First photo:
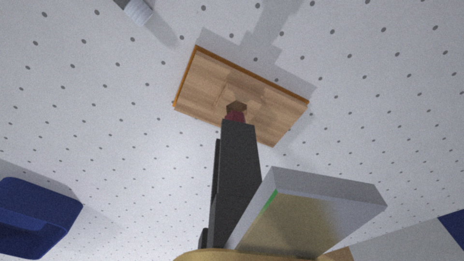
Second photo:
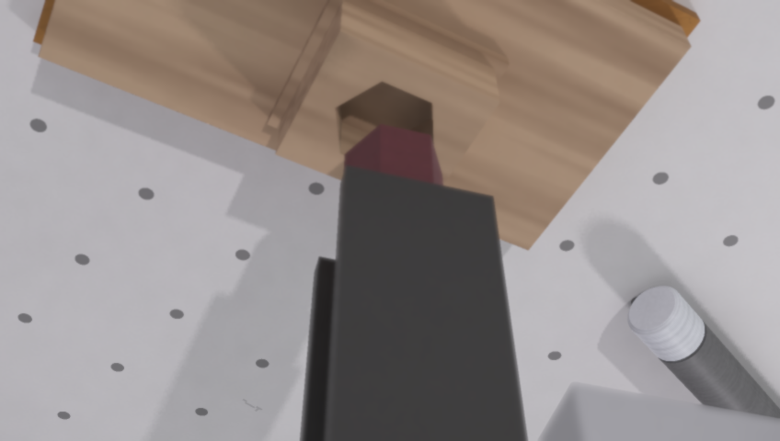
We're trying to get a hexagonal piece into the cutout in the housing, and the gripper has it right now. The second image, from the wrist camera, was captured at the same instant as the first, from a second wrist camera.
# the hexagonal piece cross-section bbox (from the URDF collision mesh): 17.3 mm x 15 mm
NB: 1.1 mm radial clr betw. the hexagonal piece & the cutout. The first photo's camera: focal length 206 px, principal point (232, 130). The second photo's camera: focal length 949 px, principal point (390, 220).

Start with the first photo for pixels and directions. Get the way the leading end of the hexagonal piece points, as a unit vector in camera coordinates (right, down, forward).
[0.00, -0.64, 0.77]
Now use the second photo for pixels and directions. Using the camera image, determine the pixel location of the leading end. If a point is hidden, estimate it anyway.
(393, 164)
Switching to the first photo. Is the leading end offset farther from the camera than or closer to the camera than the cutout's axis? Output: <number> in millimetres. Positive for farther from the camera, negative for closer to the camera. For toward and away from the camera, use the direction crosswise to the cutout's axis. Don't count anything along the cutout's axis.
0.3
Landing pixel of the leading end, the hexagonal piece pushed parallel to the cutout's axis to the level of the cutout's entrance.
(235, 110)
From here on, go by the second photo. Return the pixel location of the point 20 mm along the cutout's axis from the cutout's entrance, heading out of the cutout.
(385, 197)
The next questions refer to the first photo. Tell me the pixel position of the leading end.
(235, 118)
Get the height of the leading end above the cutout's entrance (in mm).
11.3 mm
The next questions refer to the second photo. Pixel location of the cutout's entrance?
(385, 128)
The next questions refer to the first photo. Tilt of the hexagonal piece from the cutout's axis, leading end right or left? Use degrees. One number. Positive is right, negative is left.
0
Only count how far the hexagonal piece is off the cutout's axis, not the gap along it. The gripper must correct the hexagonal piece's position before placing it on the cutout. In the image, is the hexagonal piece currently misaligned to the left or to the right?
To the left
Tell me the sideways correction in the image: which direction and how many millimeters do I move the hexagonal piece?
Right, 1.5 mm
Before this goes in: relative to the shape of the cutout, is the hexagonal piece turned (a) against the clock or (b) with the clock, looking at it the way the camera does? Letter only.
a
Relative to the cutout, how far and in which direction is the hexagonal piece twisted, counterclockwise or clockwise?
It's twisted 12° counterclockwise.
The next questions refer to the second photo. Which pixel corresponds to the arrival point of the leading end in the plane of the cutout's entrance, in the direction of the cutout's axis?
(393, 127)
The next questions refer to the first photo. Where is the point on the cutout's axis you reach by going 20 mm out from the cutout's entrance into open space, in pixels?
(237, 125)
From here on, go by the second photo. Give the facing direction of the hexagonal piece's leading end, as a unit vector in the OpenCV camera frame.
[0.00, -0.64, 0.77]
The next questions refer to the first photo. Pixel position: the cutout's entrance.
(236, 110)
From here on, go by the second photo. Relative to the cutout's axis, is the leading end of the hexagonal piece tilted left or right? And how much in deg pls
0°
